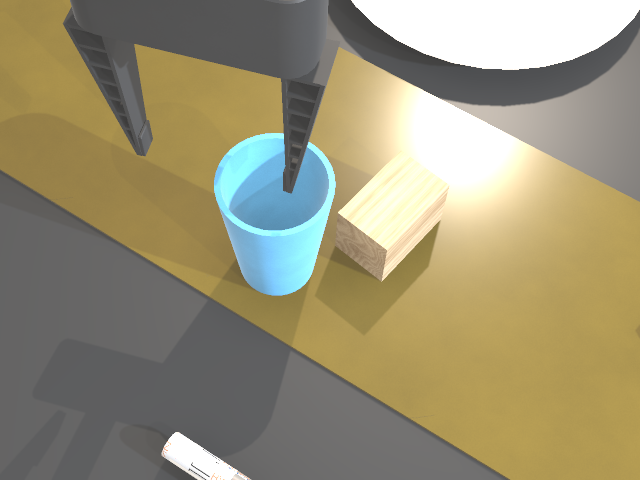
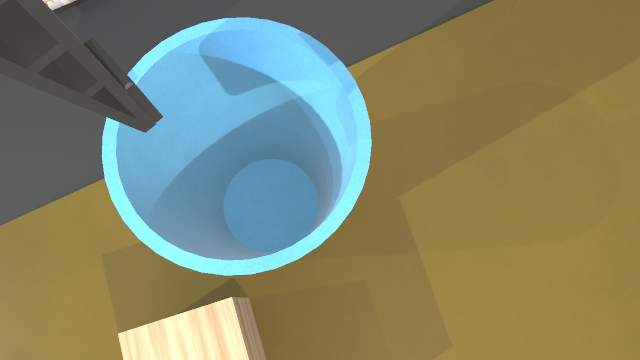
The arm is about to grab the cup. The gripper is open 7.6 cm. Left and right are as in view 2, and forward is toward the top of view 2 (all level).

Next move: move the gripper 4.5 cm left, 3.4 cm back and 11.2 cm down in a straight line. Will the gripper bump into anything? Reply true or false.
true
